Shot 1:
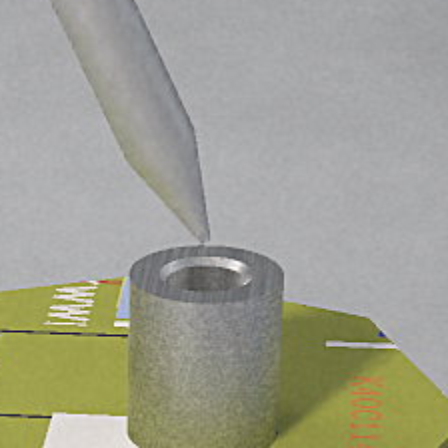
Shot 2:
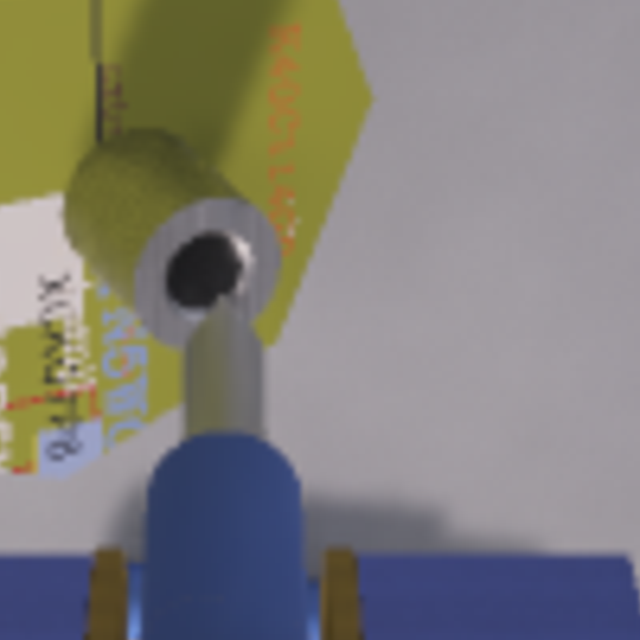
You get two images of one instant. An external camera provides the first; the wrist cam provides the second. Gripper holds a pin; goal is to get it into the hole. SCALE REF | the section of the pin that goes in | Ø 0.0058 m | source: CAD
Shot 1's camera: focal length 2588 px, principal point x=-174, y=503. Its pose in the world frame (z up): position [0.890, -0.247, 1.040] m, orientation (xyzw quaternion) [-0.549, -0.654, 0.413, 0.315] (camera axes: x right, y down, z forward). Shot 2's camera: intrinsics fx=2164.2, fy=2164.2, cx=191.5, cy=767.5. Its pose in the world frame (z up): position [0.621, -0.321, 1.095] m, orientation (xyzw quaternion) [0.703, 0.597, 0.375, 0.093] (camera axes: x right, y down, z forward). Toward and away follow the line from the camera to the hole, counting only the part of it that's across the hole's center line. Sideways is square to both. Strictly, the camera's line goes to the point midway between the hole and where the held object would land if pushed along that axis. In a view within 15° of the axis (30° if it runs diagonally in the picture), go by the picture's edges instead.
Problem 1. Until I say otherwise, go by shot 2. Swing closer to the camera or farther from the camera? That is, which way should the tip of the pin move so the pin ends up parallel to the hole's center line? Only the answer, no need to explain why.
closer
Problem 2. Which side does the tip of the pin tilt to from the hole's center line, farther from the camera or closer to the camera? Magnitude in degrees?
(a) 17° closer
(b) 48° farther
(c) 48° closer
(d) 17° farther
d
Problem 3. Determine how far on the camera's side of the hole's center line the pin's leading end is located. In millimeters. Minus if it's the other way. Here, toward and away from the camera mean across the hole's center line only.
-0.4
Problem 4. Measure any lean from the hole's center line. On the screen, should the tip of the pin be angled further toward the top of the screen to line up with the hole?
No
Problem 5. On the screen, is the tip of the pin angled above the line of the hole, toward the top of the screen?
Yes
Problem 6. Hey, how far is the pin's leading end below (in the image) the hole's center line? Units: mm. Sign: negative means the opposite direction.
0.4
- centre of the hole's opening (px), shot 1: x=206, y=273
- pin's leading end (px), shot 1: x=205, y=241
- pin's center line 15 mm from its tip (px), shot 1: x=126, y=74
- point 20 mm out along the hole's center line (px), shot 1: x=212, y=31
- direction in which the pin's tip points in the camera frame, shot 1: [0.45, 0.83, 0.32]
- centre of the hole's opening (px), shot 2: x=207, y=276
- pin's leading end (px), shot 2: x=224, y=300
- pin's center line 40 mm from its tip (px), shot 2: x=224, y=606
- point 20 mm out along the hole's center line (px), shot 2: x=330, y=397
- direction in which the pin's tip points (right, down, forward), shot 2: [0.01, -0.63, 0.78]
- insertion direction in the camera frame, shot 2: [-0.42, -0.58, 0.70]
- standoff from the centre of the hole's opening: 3.0 mm
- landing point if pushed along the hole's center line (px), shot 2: x=206, y=283
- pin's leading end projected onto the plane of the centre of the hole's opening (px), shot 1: x=204, y=276
